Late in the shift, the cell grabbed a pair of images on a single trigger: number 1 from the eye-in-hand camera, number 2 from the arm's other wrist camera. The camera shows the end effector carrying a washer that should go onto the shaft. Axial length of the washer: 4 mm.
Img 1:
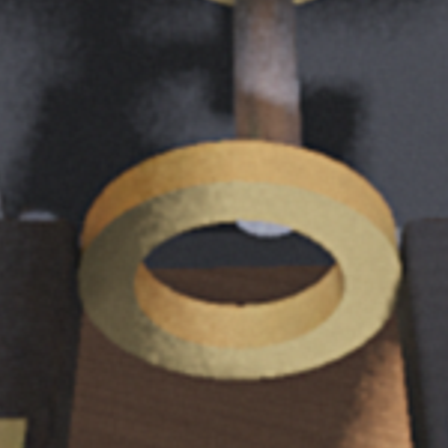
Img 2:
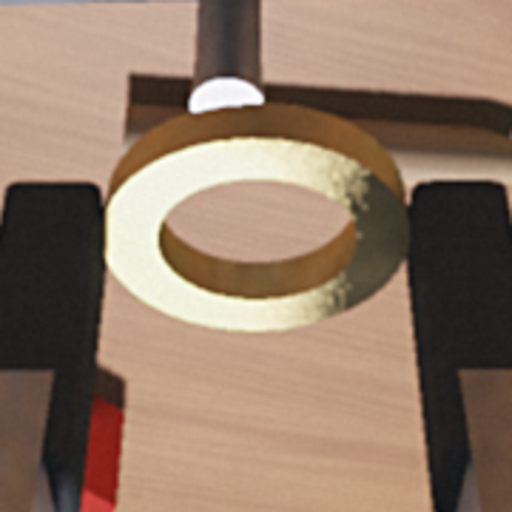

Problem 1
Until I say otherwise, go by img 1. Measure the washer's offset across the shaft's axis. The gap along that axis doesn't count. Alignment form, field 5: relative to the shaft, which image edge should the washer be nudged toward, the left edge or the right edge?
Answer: Right edge

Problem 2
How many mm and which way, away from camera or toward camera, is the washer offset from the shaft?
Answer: 4.5 mm toward the camera.

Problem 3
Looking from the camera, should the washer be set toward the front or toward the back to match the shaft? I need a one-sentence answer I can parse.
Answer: It should be set toward the back.

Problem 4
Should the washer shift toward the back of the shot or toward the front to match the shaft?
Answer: Toward the back
